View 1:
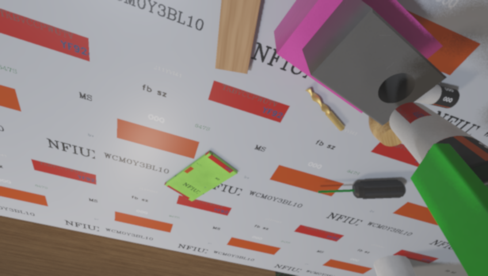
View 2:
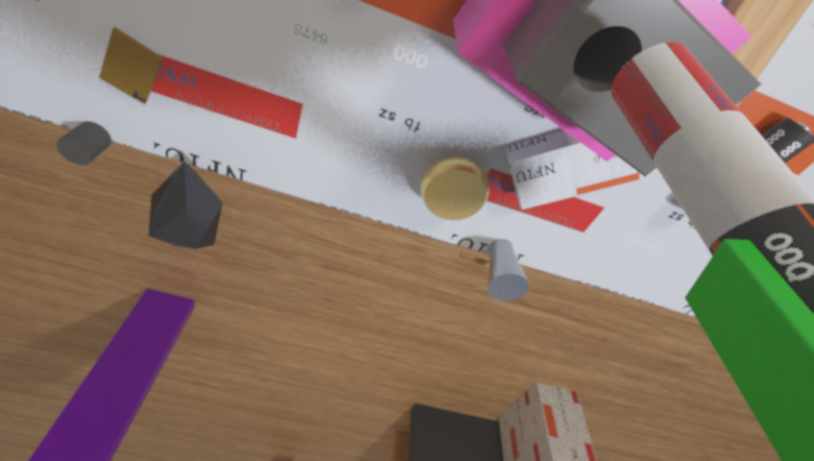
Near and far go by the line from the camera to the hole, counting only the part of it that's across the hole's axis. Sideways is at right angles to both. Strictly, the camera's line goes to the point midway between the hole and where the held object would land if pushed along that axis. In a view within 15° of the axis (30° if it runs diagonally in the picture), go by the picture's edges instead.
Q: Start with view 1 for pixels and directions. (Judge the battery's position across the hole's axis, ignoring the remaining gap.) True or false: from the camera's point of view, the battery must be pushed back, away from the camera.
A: False
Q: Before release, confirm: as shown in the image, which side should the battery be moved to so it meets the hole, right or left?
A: Right
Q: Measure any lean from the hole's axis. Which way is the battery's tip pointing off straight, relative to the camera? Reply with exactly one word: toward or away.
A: away
